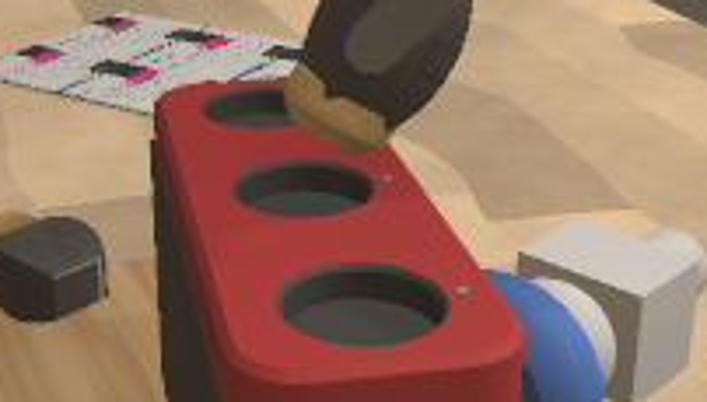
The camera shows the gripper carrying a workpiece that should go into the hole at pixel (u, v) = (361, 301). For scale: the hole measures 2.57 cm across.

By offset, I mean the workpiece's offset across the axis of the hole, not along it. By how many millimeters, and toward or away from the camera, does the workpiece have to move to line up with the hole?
58 mm toward the camera.
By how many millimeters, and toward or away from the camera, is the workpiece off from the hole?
58 mm away from the camera.
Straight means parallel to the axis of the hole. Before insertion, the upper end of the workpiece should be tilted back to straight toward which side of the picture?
Left
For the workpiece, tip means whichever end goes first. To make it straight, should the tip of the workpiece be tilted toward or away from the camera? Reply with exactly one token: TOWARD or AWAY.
AWAY
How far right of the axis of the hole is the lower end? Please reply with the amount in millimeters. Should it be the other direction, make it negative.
-7
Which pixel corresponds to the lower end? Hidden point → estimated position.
[324, 133]
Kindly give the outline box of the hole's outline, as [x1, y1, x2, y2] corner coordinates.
[281, 264, 442, 343]
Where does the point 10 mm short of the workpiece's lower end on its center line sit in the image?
[349, 91]
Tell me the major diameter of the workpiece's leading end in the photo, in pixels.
84 px
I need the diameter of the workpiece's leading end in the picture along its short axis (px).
12 px
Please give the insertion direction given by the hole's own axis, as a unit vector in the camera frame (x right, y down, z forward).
[0.03, 0.93, 0.37]
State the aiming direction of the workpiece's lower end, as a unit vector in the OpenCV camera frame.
[-0.48, 0.85, 0.19]
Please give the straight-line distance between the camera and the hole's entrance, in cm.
20.7 cm
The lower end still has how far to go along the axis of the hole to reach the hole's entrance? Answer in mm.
6 mm
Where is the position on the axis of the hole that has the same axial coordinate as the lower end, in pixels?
[362, 269]
